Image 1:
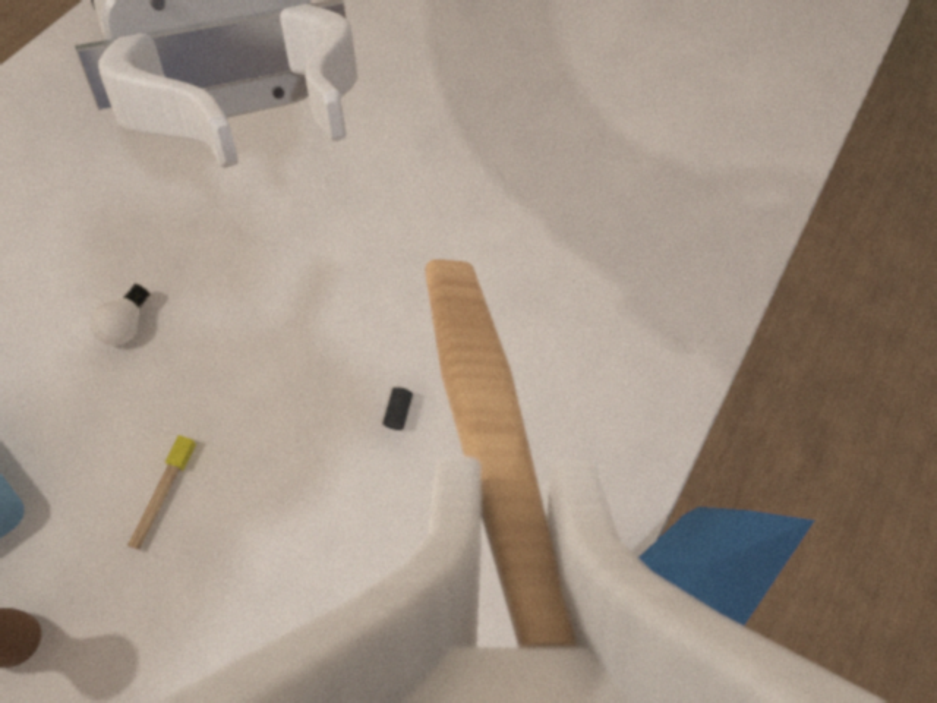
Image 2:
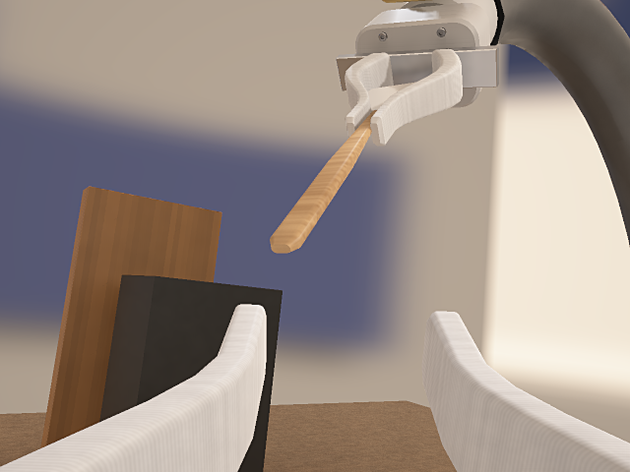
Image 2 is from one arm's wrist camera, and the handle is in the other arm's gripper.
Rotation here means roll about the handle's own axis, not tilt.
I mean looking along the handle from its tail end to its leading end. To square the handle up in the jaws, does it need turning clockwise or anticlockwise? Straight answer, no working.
anticlockwise

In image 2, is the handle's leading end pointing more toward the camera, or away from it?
toward

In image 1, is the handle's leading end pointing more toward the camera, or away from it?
away

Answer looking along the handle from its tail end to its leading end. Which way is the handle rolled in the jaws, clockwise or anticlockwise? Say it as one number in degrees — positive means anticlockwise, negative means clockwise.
-5
